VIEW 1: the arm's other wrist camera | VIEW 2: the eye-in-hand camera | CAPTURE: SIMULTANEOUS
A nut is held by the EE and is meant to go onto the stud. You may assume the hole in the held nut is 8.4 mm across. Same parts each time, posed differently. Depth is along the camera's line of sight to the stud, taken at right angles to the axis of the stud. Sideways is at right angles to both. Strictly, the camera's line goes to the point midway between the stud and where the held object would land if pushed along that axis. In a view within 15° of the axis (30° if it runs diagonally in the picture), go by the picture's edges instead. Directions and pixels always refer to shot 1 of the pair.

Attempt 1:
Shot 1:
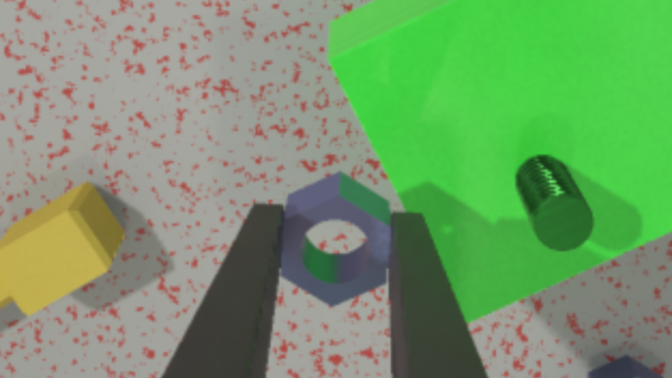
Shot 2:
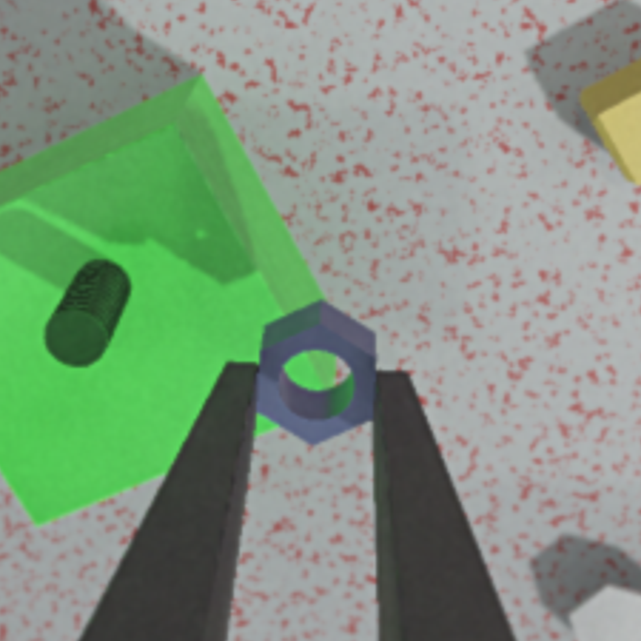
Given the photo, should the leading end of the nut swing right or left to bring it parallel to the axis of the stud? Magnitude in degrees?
2 degrees left
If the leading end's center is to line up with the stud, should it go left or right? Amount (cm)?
2.8 cm right
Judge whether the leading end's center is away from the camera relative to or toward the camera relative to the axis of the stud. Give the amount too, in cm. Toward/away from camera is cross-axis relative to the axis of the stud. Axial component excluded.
0.8 cm toward
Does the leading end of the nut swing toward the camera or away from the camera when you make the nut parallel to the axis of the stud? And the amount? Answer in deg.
3 degrees away
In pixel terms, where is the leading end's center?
[336, 223]
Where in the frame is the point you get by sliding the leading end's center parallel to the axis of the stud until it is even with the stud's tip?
[337, 218]

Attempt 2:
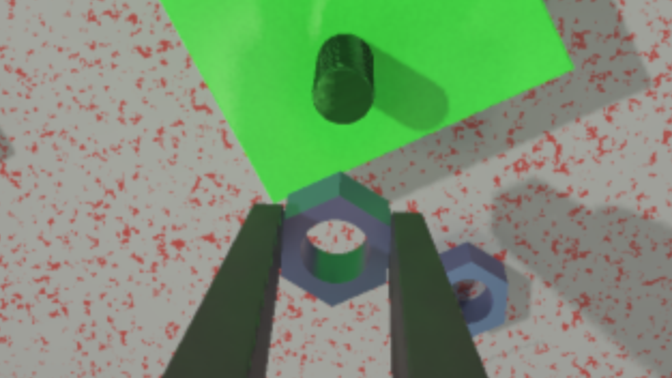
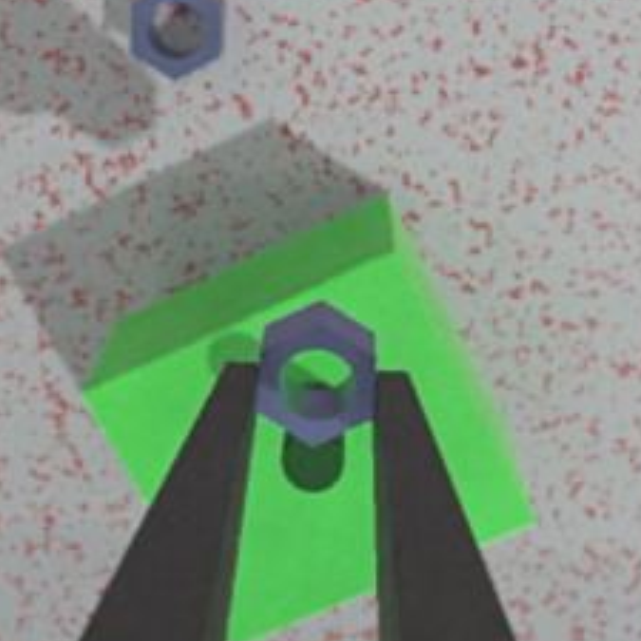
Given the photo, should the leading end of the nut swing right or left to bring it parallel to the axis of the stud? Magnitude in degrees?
0 degrees
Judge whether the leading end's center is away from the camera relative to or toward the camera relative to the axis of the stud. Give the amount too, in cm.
1.6 cm away
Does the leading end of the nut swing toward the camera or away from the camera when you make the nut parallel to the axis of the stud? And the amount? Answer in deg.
0 degrees
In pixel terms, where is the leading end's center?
[336, 223]
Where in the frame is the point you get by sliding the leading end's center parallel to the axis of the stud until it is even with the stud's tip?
[337, 212]

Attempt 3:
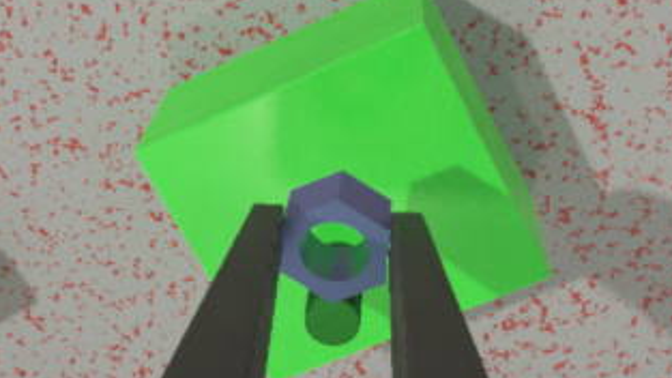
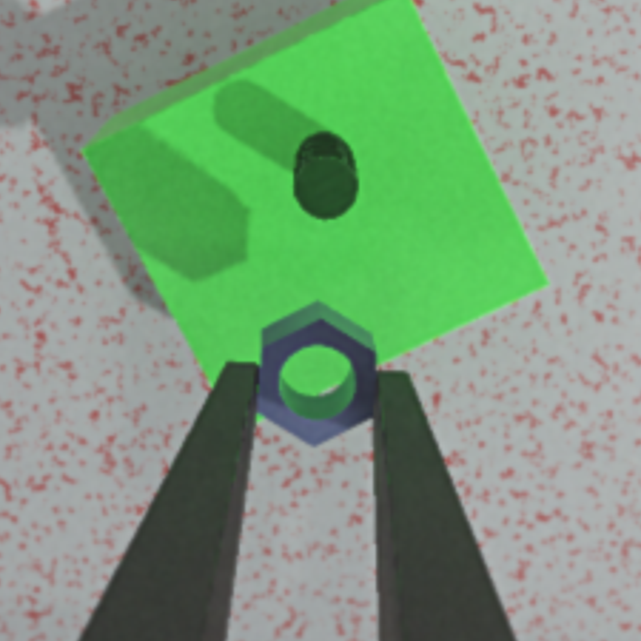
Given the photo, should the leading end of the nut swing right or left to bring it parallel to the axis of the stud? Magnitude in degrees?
2 degrees left
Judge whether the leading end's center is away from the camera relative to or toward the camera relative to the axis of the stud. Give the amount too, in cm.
1.9 cm toward
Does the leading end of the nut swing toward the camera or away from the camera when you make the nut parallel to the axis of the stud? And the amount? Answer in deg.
4 degrees away
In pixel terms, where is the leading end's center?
[339, 219]
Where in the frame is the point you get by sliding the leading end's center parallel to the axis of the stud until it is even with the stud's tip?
[342, 198]

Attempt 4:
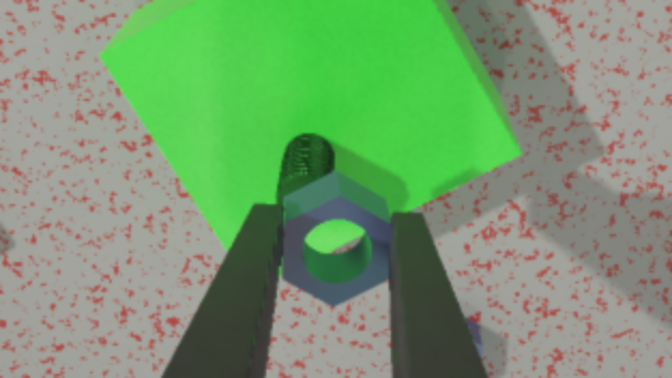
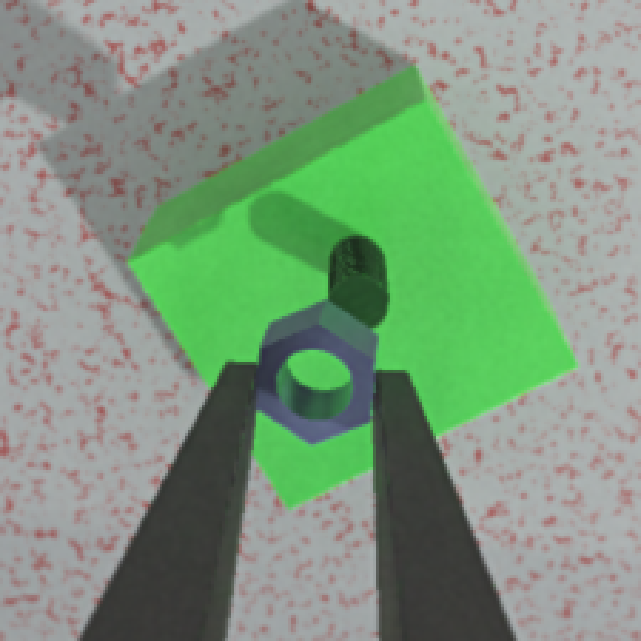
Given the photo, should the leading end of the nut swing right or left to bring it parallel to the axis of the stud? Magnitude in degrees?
6 degrees right
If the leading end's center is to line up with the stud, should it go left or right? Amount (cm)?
0.4 cm left
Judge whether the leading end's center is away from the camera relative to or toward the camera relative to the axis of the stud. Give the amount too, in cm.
0.2 cm toward
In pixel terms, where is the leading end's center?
[333, 223]
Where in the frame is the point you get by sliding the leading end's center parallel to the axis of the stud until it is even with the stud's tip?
[335, 187]

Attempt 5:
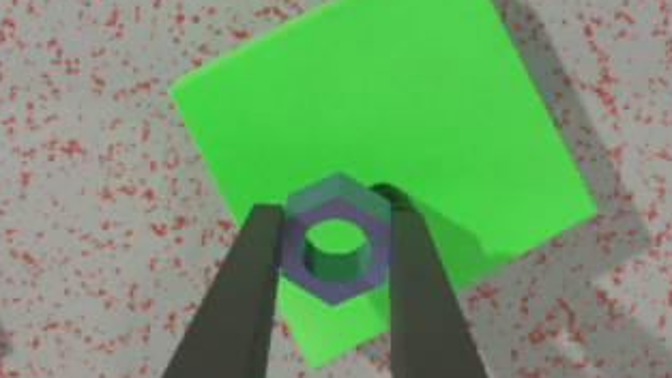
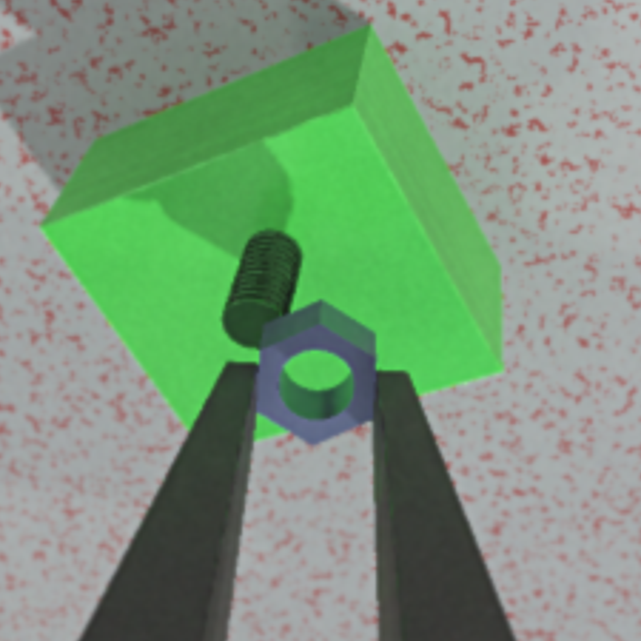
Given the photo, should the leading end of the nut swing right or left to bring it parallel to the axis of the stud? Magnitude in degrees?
13 degrees left
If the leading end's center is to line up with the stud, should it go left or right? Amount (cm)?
0.6 cm right
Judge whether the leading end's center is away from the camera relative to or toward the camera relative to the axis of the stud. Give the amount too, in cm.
0.5 cm toward
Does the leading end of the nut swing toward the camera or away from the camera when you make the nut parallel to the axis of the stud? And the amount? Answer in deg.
11 degrees away
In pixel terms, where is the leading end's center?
[336, 223]
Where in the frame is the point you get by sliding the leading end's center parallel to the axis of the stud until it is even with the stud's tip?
[335, 220]
